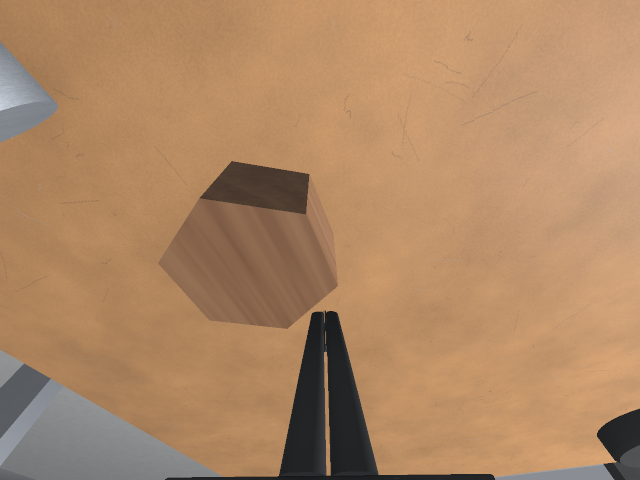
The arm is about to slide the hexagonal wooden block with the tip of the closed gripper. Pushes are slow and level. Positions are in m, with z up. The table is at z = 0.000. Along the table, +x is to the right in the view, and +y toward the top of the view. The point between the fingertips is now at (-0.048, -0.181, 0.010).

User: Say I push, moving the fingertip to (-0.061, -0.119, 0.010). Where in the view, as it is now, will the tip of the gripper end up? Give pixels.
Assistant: (294, 216)

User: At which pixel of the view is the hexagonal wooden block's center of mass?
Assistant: (259, 246)

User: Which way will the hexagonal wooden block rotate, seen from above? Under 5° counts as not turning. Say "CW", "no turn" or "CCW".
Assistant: CCW

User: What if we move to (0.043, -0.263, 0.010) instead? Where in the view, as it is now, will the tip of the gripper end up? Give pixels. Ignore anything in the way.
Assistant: (448, 390)
